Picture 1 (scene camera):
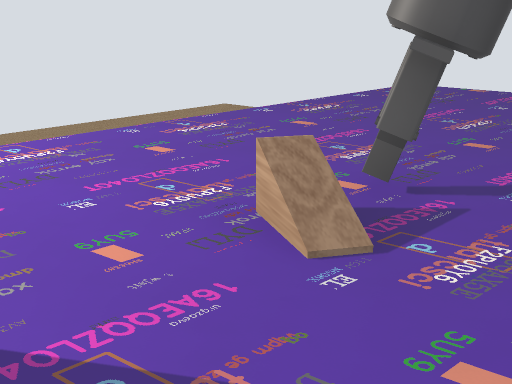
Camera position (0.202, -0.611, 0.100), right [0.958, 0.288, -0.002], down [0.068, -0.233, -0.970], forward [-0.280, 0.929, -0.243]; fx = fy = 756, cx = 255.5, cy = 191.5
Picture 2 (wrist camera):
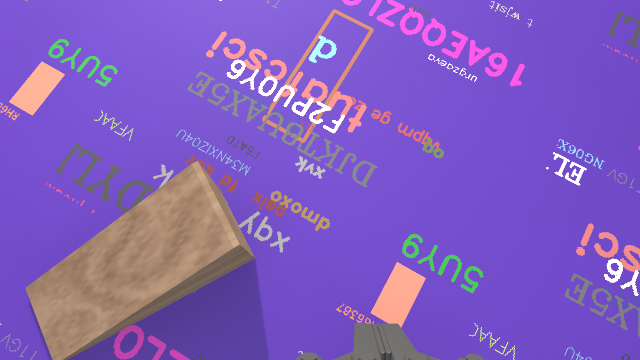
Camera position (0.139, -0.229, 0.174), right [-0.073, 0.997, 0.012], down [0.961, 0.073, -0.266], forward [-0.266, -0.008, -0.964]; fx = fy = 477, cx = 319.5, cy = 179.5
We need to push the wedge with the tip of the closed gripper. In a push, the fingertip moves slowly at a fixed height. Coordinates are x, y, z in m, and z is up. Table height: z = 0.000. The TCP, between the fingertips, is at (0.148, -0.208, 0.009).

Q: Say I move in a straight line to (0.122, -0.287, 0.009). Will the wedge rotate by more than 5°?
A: Yes
